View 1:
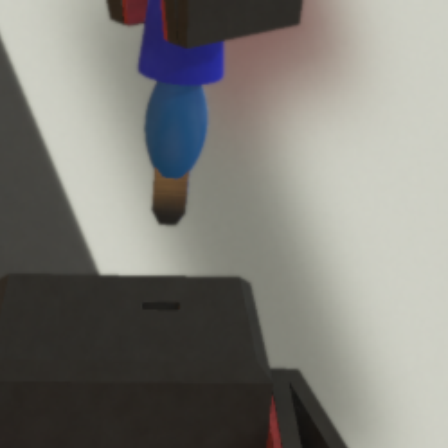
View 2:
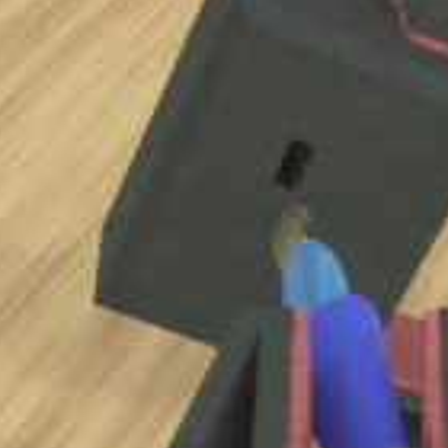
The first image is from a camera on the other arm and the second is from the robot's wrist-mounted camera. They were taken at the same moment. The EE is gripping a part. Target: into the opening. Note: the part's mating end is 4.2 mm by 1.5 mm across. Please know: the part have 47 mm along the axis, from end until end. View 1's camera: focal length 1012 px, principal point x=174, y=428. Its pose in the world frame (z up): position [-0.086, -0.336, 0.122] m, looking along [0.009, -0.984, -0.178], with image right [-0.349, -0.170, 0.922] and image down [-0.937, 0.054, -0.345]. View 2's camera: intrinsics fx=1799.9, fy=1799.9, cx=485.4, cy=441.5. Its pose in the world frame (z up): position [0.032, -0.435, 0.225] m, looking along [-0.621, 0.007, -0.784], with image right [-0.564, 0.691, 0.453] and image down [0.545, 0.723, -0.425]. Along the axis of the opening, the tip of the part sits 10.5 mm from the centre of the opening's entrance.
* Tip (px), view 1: x=167, y=223
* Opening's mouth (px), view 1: x=160, y=305
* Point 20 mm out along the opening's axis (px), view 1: x=165, y=150
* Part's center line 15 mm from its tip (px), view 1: x=177, y=107
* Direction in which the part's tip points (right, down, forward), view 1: [-0.08, 0.73, 0.68]
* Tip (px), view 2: x=284, y=214
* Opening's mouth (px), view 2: x=293, y=165
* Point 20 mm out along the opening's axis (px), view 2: x=298, y=286
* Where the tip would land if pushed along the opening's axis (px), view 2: x=282, y=154
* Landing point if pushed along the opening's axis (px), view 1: x=165, y=301
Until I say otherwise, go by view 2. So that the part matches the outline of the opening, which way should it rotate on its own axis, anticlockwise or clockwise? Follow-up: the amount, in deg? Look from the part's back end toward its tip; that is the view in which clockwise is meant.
2° anticlockwise
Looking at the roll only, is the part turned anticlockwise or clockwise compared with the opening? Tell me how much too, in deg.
2° clockwise
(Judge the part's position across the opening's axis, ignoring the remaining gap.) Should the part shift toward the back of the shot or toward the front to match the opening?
Toward the back
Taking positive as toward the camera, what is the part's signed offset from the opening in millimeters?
+1 mm
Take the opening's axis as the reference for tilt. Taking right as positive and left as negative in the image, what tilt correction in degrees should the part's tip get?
9°
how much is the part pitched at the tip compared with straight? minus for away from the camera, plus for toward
+2°
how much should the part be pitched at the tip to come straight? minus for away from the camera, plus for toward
-2°
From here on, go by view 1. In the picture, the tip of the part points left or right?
left
